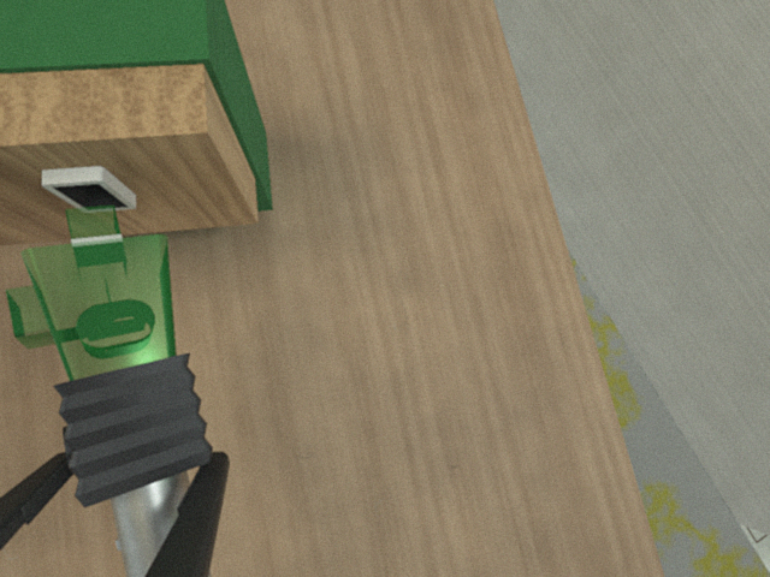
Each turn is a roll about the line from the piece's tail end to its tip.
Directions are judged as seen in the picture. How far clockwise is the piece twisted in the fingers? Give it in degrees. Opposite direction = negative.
30
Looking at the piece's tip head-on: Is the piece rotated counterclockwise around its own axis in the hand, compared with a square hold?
Yes
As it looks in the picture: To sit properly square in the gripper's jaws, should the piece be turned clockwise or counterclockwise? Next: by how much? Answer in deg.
Counterclockwise, 30 degrees
